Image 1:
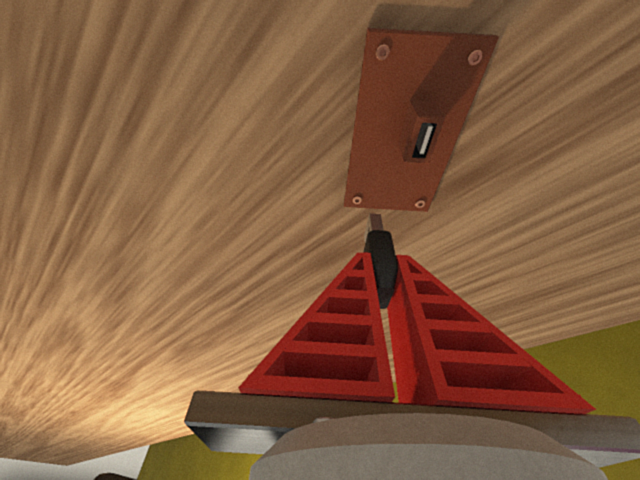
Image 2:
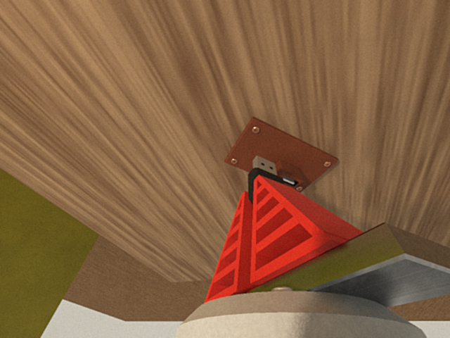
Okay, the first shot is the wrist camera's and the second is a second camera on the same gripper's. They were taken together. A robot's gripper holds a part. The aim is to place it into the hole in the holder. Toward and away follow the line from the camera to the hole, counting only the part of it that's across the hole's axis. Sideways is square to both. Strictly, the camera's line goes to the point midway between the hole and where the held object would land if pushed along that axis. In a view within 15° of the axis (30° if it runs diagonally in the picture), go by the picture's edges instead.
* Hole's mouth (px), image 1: (423, 141)
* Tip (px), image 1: (372, 225)
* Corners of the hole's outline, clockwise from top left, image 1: (422, 122), (437, 123), (425, 158), (411, 157)
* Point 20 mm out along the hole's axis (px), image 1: (439, 173)
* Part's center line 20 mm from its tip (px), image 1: (377, 265)
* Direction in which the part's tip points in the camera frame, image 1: [0.04, -0.71, 0.70]
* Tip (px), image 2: (263, 162)
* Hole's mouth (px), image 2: (289, 181)
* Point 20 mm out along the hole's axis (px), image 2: (294, 205)
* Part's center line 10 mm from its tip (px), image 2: (265, 174)
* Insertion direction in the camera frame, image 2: [0.07, -0.67, 0.73]
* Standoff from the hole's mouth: 10.4 mm
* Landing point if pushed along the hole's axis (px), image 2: (262, 150)
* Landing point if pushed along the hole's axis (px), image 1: (369, 208)
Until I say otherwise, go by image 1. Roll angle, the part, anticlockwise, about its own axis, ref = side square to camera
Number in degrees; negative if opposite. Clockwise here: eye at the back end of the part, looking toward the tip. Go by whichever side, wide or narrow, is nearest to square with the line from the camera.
-16
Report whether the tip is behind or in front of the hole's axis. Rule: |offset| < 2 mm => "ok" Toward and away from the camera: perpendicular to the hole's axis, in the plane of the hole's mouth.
Behind
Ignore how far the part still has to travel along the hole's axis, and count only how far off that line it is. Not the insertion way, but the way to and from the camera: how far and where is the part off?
21.3 mm too far from the camera
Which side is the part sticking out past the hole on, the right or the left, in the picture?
left
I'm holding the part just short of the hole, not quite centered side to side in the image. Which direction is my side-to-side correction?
Rightward.
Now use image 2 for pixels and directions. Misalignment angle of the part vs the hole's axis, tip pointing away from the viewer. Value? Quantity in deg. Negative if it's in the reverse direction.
0
